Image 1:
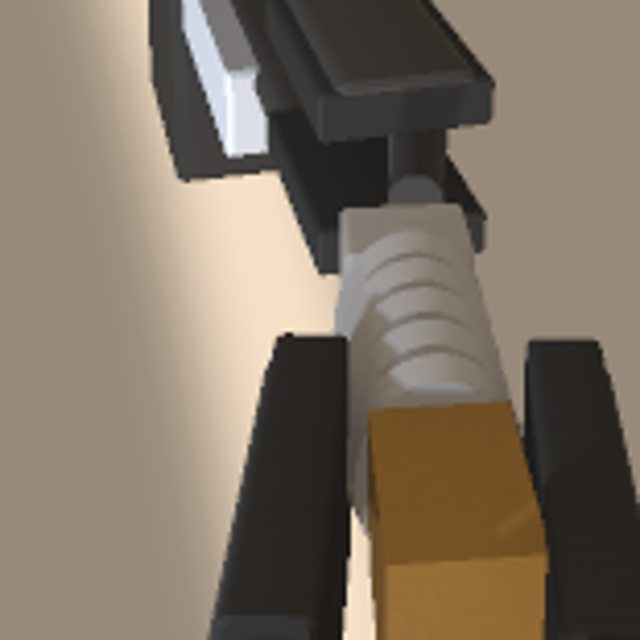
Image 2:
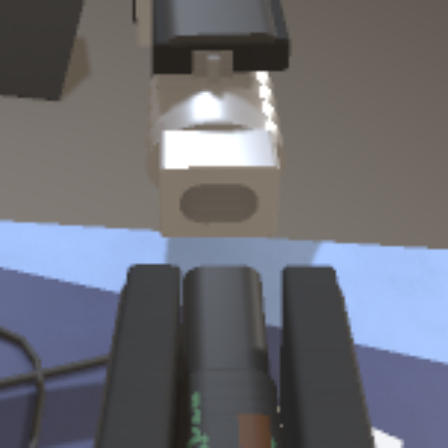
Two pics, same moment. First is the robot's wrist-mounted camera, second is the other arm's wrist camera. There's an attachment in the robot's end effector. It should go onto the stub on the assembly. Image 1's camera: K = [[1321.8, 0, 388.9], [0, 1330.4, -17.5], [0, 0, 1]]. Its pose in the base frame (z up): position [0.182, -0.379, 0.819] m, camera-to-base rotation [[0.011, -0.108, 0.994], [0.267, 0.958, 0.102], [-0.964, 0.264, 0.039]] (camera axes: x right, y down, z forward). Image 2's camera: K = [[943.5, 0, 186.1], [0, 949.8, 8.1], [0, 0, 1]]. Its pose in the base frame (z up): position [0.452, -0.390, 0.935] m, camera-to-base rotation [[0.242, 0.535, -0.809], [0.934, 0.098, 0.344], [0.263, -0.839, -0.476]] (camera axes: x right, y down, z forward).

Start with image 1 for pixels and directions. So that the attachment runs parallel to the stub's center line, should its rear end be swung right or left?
Left

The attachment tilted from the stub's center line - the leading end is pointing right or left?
Left

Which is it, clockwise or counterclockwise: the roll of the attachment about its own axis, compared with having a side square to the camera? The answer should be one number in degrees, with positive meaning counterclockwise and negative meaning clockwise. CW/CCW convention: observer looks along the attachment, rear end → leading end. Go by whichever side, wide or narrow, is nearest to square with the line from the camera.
-9

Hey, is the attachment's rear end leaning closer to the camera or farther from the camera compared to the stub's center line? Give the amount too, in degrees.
1° closer

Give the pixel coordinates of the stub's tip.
x=415, y=216

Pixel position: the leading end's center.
x=401, y=277

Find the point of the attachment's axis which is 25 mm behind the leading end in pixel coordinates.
x=423, y=403

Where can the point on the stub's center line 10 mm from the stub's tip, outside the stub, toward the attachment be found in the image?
x=414, y=256

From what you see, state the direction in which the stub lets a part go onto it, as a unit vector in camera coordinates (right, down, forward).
[0.03, -0.34, 0.94]

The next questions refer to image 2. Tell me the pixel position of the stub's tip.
x=221, y=280

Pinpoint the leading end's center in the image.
x=219, y=203

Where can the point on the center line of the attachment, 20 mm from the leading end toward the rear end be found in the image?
x=213, y=134

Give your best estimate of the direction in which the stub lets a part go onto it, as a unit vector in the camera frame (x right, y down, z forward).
[0.01, 0.57, -0.82]

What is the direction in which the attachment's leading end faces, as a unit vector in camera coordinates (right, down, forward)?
[0.02, 0.47, -0.88]

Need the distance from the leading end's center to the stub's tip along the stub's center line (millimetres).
14.8

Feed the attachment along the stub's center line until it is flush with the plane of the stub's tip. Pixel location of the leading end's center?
x=222, y=274

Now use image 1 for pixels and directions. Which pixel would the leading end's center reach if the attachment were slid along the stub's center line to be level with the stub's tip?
x=403, y=217

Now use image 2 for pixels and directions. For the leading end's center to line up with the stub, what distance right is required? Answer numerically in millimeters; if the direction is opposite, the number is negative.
-0.2
